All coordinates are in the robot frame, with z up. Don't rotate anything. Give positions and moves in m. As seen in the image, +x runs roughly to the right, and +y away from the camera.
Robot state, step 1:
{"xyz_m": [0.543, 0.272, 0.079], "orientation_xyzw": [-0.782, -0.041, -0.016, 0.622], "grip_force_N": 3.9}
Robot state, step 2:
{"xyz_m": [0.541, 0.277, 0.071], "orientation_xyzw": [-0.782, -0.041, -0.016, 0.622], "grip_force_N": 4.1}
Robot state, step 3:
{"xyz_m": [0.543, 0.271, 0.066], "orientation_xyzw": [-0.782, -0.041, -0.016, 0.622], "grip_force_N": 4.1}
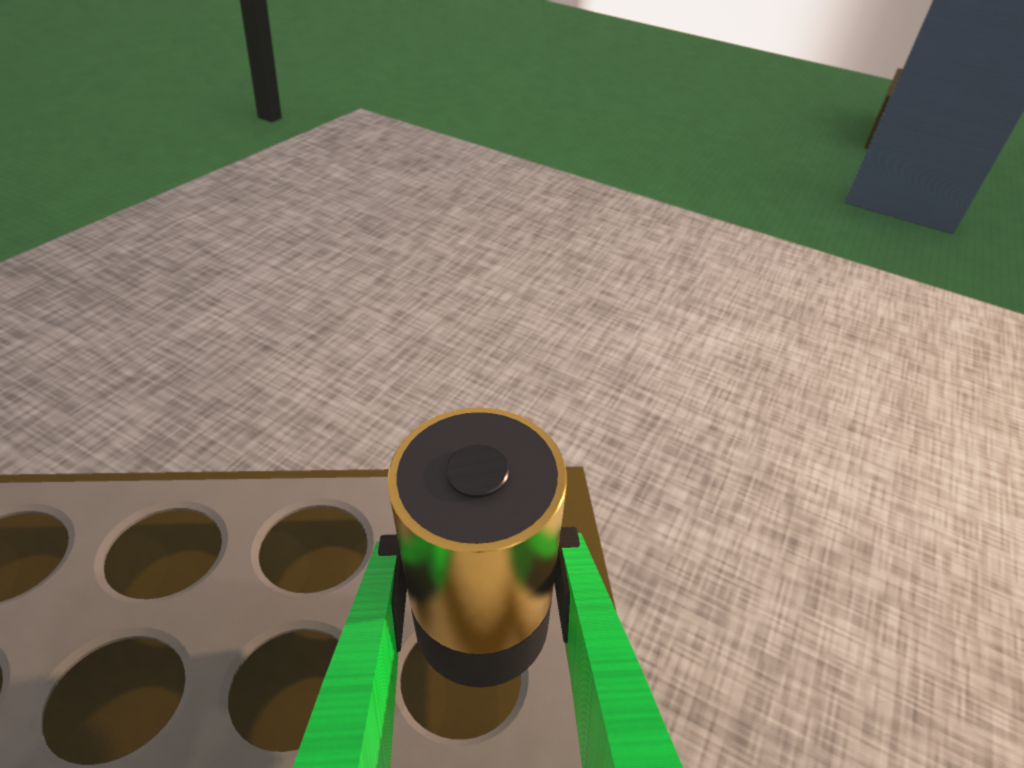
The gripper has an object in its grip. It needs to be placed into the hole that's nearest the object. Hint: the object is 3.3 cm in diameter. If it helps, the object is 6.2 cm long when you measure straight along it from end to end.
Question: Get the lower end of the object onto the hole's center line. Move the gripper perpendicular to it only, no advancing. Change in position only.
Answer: [-0.004, 0.000, 0.000]
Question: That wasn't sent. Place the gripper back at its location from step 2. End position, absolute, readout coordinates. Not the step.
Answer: [0.541, 0.277, 0.071]
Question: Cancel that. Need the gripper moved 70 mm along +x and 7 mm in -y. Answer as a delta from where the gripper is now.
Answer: [0.070, -0.007, 0.000]
